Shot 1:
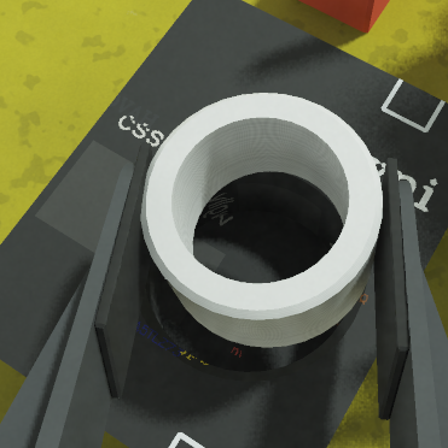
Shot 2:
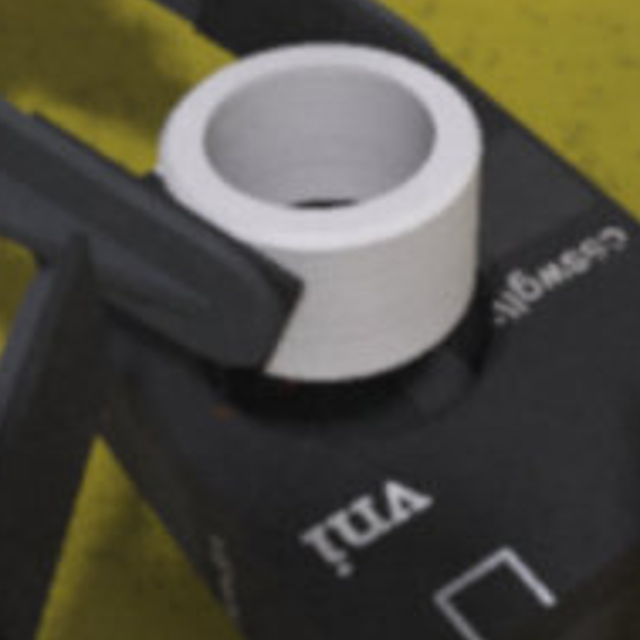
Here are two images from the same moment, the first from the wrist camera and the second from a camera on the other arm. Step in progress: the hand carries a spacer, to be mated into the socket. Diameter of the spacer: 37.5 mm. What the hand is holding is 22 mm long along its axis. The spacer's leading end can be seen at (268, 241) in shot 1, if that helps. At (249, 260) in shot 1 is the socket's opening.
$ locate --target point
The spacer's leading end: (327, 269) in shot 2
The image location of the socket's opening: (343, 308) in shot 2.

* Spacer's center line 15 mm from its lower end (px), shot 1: (262, 212)
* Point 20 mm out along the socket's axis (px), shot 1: (246, 225)
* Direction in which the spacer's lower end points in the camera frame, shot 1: [0.08, 0.41, 0.91]
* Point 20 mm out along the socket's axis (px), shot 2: (336, 203)
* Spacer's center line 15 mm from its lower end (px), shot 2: (322, 179)
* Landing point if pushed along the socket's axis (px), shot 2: (332, 327)
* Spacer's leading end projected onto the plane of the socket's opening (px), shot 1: (268, 261)

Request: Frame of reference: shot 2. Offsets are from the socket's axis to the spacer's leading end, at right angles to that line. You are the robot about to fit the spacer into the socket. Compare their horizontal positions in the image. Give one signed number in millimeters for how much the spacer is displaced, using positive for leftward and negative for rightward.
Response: +1.7 mm

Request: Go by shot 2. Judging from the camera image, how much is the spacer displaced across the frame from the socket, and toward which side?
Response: 1.7 mm toward the left

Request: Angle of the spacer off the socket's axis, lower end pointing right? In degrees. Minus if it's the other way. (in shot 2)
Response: -1.1

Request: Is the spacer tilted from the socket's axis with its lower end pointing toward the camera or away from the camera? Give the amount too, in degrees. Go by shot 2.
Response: Toward, 3.5°

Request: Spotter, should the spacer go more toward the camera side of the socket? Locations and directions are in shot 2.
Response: No
